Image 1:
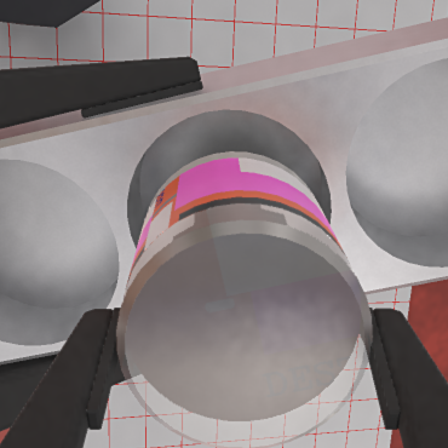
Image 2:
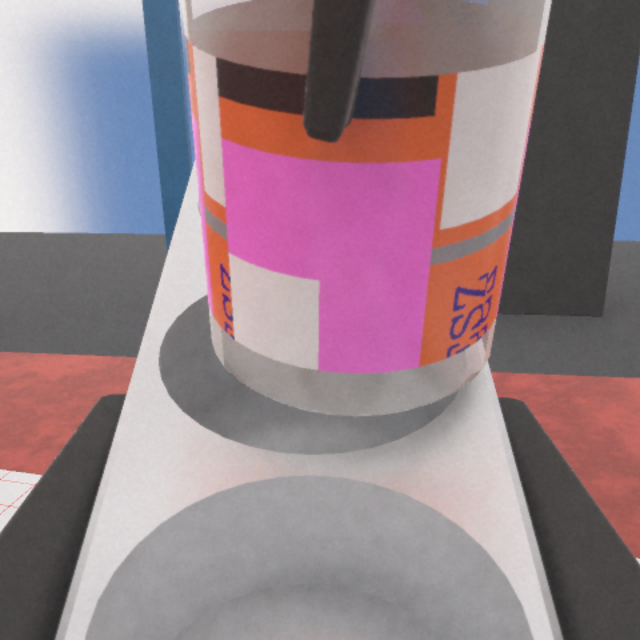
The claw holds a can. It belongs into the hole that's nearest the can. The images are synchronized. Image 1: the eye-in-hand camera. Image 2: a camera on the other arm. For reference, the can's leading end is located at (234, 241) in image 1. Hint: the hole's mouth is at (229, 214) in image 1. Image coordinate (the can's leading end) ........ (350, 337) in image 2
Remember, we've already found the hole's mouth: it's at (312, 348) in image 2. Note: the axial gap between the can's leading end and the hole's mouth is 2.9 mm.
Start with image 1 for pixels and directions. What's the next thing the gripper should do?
Swing the can's tail end 2.5 degrees to the left, pivoting on its leading end. Move the can 7 mm toward the viewer. Then push it straight in.
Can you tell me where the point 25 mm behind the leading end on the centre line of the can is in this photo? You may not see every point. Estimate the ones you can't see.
(237, 272)
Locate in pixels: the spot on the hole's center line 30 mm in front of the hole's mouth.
(227, 250)
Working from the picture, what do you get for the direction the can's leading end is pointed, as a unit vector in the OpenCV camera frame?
[-0.03, -0.42, 0.91]
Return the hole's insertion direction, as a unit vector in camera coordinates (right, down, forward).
[0.01, -0.43, 0.90]
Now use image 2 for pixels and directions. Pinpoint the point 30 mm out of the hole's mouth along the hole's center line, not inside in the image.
(313, 206)
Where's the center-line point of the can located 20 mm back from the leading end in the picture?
(354, 241)
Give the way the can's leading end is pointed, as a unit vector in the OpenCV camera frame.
[0.00, 0.79, 0.62]
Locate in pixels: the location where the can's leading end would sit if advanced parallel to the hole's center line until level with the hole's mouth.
(349, 349)
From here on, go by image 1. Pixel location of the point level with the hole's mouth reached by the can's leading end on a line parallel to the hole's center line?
(234, 238)
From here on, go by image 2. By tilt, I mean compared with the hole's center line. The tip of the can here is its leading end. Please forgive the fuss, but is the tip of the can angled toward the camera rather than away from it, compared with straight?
Yes
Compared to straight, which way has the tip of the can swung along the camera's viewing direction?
Toward the camera
